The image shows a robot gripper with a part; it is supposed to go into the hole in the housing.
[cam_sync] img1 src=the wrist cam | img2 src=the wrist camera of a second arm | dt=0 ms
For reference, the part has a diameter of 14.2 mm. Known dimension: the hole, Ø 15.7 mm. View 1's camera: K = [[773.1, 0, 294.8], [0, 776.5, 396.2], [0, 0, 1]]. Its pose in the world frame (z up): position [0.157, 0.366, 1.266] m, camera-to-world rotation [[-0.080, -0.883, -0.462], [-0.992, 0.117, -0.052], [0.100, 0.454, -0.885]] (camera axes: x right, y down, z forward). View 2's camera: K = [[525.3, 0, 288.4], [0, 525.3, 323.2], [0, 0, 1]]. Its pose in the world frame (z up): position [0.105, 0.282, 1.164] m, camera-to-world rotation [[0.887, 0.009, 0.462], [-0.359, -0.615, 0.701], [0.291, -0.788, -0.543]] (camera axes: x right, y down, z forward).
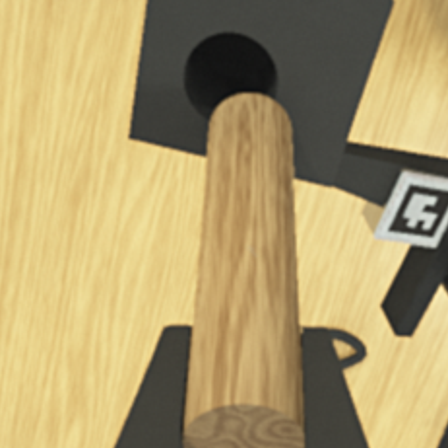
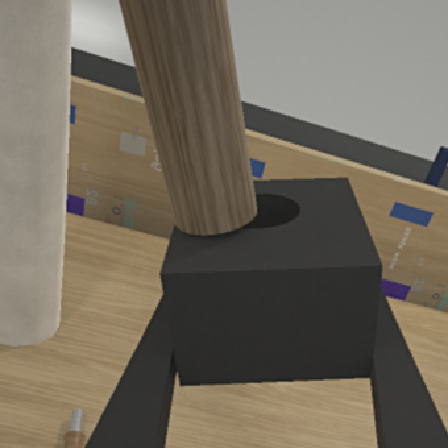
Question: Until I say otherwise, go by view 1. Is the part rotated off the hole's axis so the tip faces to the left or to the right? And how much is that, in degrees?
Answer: left, 1°
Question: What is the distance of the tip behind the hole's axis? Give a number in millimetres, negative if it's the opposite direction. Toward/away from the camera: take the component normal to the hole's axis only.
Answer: 7.7
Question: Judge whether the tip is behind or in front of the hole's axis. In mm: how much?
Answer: behind, 7.7 mm
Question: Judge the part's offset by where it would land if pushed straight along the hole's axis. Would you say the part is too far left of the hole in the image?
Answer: No
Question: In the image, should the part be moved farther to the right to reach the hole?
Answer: No
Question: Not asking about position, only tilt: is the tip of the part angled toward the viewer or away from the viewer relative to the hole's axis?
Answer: toward
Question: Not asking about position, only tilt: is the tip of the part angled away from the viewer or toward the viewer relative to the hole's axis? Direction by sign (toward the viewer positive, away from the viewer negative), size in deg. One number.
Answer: 5
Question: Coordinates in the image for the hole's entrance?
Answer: (230, 81)
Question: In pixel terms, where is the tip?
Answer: (250, 132)
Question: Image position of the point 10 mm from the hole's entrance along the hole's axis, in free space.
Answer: (228, 107)
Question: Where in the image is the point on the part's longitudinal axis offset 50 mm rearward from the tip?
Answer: (246, 340)
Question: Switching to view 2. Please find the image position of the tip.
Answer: (216, 215)
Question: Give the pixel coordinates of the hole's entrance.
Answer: (257, 209)
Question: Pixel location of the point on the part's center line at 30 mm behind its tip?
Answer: (176, 15)
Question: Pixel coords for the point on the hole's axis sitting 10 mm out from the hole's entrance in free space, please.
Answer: (254, 154)
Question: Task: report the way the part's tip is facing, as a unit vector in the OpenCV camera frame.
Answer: [0.10, 0.79, 0.61]
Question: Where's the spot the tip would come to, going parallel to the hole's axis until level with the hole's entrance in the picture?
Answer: (217, 222)
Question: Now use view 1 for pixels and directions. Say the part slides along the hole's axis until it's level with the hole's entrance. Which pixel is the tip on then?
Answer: (250, 128)
